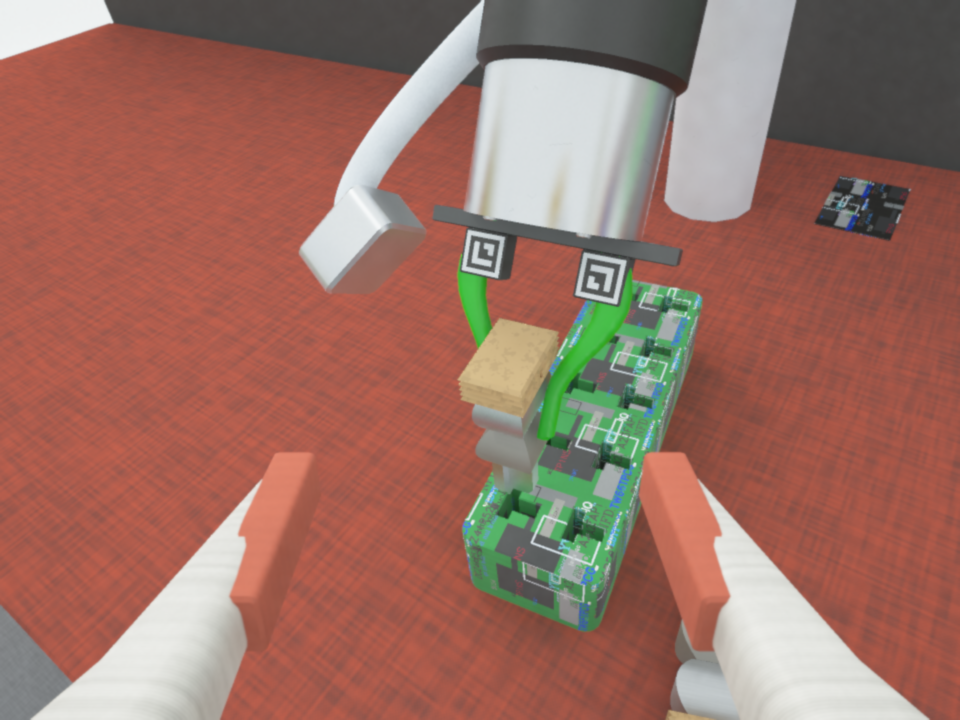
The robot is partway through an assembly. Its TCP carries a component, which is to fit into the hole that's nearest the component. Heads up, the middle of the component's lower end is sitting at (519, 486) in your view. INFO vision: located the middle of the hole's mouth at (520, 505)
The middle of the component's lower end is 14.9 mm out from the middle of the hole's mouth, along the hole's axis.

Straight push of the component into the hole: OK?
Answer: Yes. It's lined up and straight, so slide it straight in.
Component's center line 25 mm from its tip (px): (516, 449)
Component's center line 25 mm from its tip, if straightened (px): (516, 449)
